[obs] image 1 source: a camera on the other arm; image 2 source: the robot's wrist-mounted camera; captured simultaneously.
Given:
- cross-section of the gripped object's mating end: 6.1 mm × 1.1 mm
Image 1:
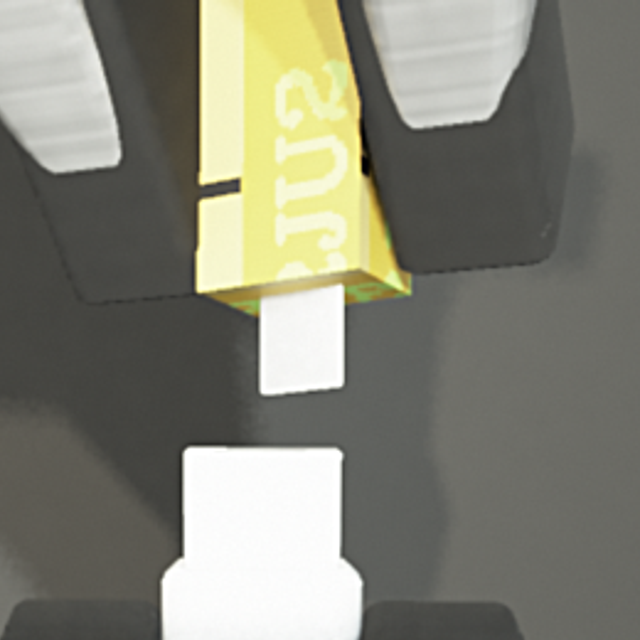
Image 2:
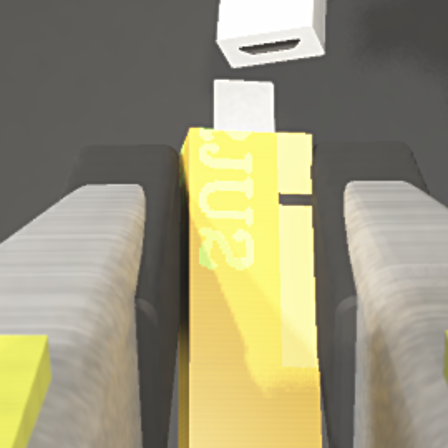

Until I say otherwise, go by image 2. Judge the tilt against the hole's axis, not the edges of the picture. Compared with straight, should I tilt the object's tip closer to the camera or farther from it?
Farther from the camera.
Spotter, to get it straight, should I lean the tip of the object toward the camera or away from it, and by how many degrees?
Away from the camera, 12°
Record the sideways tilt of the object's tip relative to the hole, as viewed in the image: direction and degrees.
Left, 5°
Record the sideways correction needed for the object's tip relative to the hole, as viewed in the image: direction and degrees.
Right, 5°
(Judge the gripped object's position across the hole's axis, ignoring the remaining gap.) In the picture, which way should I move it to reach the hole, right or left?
right
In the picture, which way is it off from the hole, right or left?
left
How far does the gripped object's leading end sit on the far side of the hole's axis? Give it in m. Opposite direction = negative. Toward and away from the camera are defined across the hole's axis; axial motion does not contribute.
0.0010
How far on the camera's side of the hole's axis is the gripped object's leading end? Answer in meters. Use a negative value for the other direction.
-0.0010
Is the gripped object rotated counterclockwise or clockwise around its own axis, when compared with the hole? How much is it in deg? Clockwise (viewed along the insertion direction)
Clockwise, 30°
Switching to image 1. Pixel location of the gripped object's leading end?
(304, 391)
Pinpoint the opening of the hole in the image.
(262, 450)
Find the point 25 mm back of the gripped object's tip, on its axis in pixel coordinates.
(305, 24)
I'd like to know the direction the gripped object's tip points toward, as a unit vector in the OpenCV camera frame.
[-0.01, 1.00, -0.06]
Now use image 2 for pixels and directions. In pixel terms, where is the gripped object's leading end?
(242, 82)
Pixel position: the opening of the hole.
(270, 47)
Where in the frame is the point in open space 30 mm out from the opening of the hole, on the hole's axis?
(254, 321)
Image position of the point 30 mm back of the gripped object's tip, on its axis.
(247, 381)
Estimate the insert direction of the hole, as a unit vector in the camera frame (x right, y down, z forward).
[0.07, -0.86, 0.50]
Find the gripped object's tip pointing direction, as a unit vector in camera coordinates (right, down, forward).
[-0.01, -0.95, 0.32]
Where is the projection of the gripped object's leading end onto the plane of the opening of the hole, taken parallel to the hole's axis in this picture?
(245, 51)
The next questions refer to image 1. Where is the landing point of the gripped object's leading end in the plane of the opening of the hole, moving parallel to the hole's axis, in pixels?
(303, 451)
